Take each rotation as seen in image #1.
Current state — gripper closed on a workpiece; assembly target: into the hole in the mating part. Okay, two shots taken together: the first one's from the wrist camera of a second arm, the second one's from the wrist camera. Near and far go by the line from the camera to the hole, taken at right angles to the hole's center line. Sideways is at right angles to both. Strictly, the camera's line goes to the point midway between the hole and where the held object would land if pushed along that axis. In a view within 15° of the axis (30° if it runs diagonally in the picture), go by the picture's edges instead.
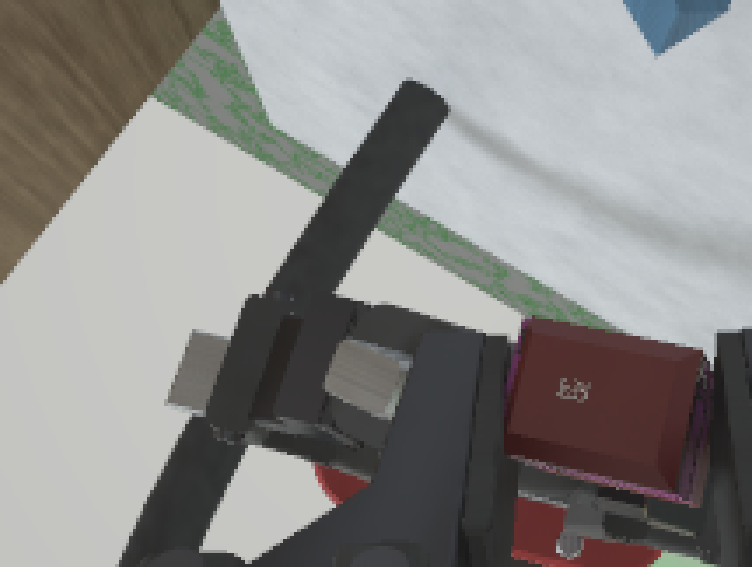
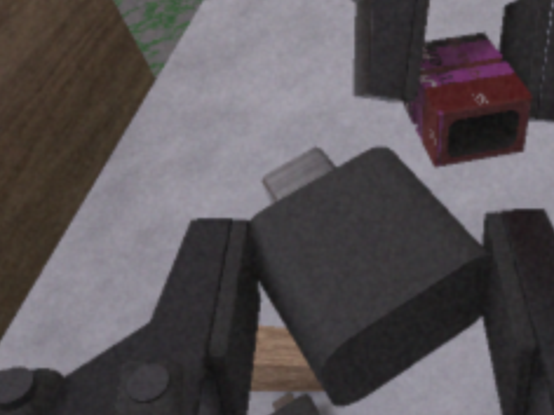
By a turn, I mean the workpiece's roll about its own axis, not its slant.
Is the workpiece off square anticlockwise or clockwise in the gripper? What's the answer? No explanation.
Clockwise
